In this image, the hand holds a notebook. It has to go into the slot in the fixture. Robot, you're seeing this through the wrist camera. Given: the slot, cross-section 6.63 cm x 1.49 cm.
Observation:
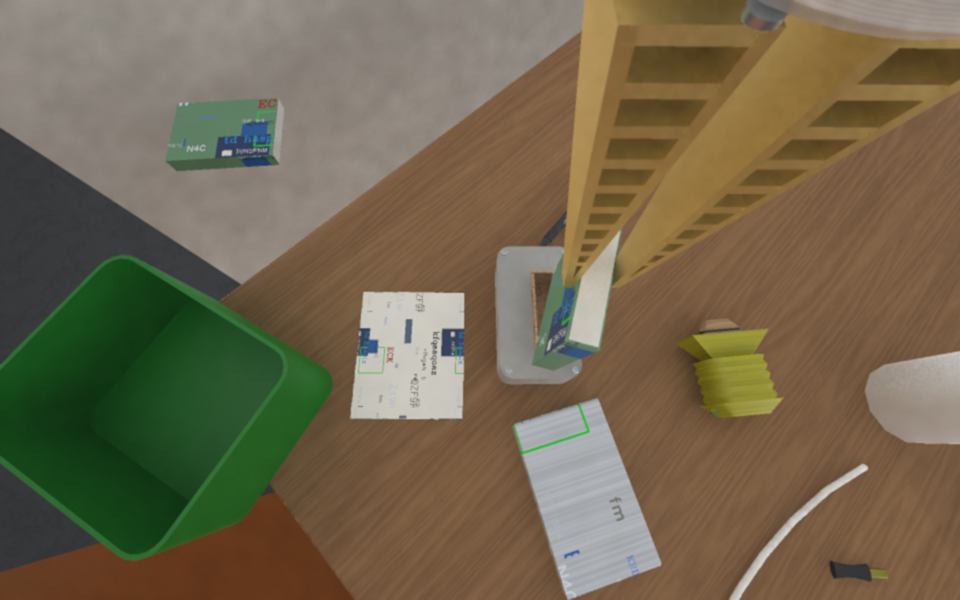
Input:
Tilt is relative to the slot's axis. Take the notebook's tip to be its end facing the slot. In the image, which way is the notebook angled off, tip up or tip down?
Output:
Tip up

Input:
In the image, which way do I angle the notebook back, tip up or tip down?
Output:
Tip down

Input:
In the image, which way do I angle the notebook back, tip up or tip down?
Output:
Tip down

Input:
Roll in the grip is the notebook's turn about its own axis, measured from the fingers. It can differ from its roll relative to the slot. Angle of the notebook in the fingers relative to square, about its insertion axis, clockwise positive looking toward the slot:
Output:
+16°

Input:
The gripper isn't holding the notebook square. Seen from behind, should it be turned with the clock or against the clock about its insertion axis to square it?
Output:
It should be turned against the clock.

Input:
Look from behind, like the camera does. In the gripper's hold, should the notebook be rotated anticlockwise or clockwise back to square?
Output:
It should be rotated anticlockwise by 16 degrees.

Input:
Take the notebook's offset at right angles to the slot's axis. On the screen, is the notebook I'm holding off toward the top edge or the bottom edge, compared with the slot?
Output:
bottom

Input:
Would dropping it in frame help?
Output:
No

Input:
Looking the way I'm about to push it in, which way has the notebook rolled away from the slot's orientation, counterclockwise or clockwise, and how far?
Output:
Clockwise, 16°.

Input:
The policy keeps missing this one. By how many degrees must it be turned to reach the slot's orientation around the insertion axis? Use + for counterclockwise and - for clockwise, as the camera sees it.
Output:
16°

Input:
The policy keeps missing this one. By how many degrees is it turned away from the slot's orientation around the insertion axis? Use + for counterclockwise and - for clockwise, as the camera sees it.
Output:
-16°
